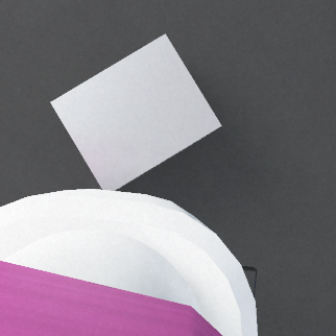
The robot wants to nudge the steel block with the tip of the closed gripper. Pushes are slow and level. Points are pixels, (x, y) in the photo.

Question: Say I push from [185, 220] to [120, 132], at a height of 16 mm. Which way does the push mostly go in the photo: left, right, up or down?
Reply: up

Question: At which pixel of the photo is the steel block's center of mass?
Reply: [136, 119]

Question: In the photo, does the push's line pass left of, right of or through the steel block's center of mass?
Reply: Left of it

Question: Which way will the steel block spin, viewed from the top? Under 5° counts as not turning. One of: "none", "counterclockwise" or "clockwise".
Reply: clockwise
